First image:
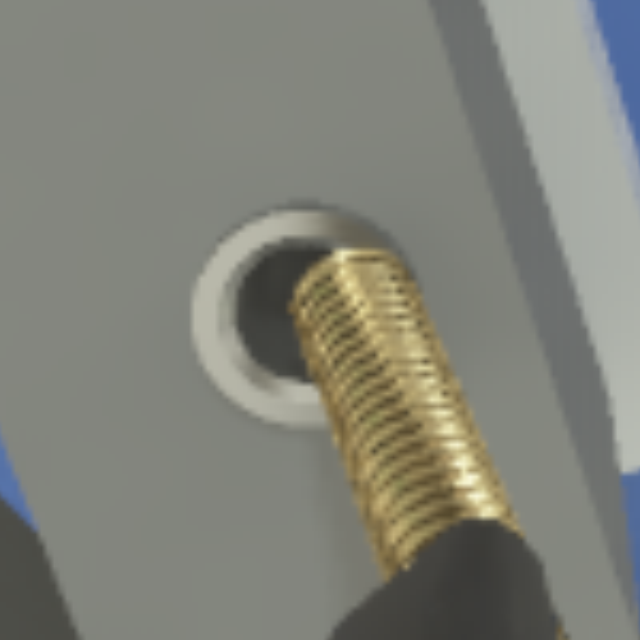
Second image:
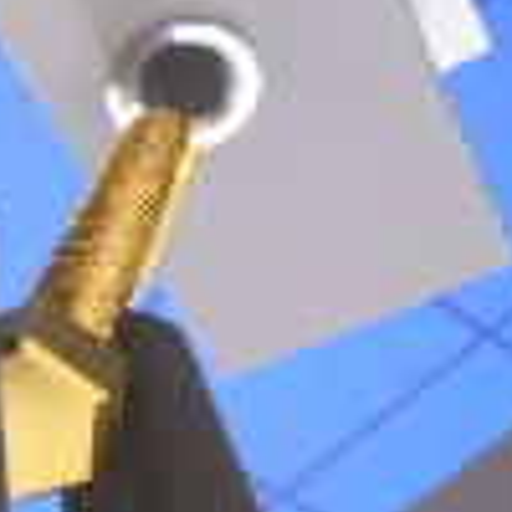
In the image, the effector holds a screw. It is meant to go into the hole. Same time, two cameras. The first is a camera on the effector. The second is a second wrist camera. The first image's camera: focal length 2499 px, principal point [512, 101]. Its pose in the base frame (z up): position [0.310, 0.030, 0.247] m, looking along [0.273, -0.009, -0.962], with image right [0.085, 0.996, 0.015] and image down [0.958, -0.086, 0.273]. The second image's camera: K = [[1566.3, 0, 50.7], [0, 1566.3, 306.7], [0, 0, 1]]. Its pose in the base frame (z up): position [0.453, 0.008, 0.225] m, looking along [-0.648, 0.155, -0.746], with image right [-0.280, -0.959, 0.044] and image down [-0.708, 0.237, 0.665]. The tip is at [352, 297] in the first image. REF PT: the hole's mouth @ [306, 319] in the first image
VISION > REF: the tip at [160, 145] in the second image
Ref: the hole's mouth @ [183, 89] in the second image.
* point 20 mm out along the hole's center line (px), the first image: [283, 447]
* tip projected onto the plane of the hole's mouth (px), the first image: [355, 274]
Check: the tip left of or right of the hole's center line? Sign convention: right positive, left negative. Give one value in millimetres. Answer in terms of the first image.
2.6
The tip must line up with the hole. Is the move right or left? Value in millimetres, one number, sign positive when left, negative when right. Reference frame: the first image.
2.6
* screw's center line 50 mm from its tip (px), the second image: [17, 426]
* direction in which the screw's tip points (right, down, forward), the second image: [0.26, -0.48, 0.84]
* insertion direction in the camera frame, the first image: [-0.01, -0.27, 0.96]
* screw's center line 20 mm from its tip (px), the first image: [431, 501]
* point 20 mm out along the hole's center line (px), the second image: [208, 216]
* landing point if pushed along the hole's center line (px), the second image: [156, 120]
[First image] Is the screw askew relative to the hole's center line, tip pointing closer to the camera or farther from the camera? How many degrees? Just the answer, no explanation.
closer, 12 degrees
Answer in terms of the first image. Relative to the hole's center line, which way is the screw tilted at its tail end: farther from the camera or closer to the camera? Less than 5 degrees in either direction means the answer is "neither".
farther
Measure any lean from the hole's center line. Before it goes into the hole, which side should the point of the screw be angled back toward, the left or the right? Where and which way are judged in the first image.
It should be angled back toward the right.
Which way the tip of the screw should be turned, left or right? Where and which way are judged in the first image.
It should be turned to the right.
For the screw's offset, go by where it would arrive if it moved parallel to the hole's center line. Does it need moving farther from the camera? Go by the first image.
Yes.
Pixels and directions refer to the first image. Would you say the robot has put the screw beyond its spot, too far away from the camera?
No
